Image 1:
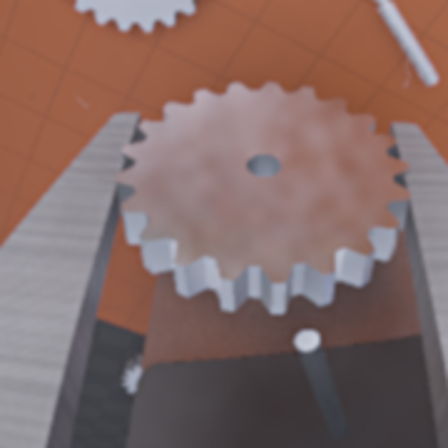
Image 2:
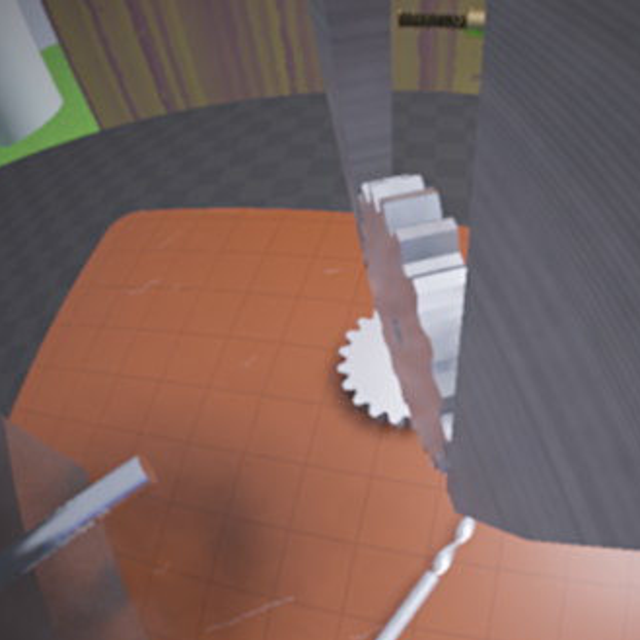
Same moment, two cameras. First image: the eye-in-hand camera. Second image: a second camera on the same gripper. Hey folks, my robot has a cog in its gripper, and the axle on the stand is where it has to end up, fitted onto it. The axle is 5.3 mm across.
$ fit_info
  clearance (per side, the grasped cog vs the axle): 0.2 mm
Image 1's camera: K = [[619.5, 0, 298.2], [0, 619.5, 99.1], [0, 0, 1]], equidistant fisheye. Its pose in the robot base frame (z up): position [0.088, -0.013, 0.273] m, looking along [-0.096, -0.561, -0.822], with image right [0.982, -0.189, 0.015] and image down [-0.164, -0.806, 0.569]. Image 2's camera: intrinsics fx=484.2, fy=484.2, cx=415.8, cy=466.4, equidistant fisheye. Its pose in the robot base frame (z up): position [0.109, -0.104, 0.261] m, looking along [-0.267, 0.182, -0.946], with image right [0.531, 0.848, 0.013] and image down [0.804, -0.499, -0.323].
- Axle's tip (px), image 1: [307, 340]
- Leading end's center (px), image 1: [263, 196]
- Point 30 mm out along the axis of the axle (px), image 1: [277, 253]
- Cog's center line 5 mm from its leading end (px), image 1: [263, 174]
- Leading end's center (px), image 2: [397, 330]
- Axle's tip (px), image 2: [147, 469]
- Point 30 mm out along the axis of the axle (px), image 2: [312, 371]
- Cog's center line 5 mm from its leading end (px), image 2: [427, 322]
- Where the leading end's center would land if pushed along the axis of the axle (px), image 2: [148, 472]
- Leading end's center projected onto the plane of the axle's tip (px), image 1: [310, 340]

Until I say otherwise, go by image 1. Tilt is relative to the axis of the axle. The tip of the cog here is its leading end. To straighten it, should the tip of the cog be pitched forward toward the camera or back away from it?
The tip should be pitched forward toward the camera.

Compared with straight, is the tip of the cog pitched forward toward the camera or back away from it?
The tip is pitched back away from the camera.

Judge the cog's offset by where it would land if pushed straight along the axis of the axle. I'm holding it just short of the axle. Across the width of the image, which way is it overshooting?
To the right.

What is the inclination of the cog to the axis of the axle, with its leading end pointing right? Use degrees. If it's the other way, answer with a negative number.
-13

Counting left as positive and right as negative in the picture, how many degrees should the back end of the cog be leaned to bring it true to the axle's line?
13°

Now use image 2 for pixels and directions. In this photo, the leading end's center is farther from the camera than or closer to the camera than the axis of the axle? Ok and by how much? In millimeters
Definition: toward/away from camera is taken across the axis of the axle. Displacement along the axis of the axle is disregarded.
0.5 mm closer

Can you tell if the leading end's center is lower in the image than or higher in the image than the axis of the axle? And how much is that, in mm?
0.5 mm lower
